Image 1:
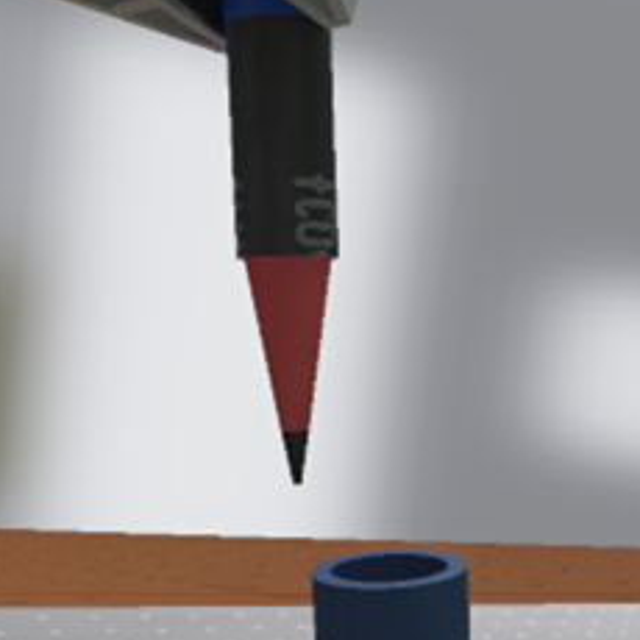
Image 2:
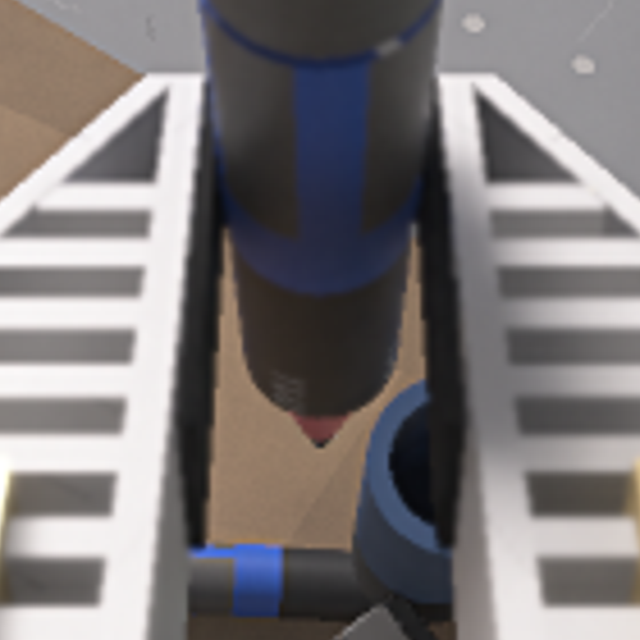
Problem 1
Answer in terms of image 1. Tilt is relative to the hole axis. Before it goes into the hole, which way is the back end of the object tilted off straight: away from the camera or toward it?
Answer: The back end is tilted 2° away from the camera.

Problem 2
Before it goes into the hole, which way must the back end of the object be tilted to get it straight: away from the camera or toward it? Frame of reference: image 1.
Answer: The back end must be tilted 2° toward the camera.

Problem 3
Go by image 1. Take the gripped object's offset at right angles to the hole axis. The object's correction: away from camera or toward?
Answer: Toward the camera.

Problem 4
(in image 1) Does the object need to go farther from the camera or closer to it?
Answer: Closer to the camera, by 8.5 mm.

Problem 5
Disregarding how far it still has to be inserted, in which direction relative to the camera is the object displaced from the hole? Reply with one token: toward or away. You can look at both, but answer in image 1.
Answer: away

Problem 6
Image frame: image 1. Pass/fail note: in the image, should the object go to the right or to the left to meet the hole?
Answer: To the right
